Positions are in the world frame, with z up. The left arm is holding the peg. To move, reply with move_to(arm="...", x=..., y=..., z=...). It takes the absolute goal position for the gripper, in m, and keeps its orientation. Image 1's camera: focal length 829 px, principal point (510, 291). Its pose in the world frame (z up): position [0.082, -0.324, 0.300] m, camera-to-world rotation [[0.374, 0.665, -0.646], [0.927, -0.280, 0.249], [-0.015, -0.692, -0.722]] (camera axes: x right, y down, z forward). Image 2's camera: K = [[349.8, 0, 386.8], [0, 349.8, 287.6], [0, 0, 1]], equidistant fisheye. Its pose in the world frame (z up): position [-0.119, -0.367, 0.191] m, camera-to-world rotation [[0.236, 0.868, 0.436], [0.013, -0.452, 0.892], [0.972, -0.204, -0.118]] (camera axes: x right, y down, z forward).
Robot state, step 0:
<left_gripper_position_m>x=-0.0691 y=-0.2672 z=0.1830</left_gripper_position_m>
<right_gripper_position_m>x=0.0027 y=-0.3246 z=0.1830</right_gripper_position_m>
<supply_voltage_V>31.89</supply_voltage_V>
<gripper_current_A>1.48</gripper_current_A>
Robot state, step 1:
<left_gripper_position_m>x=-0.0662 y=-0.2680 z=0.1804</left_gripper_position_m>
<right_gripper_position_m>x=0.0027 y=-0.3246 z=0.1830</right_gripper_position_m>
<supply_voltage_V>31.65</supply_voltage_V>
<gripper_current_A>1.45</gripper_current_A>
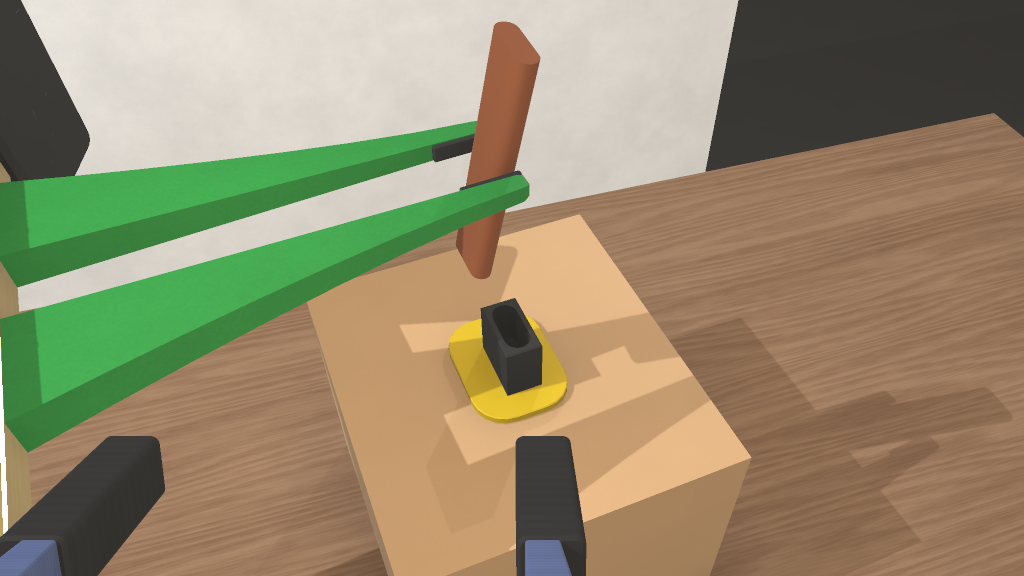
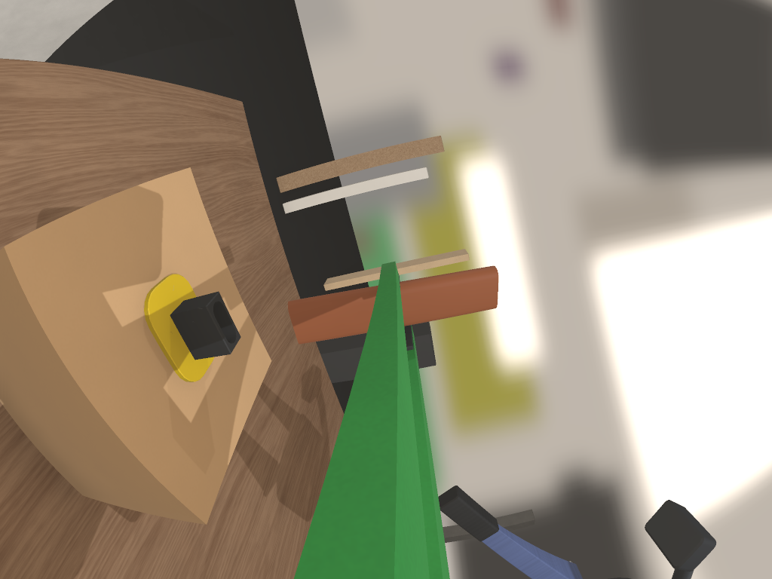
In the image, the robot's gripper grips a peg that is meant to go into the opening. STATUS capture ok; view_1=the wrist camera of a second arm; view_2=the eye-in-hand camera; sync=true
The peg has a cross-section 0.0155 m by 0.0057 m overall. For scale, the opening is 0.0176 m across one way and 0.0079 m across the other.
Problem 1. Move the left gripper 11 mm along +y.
move_to(arm="left", x=-0.0662, y=-0.2570, z=0.1804)

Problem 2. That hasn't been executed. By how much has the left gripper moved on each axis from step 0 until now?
x=0.0029 y=-0.0008 z=-0.0026

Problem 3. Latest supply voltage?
31.65 V
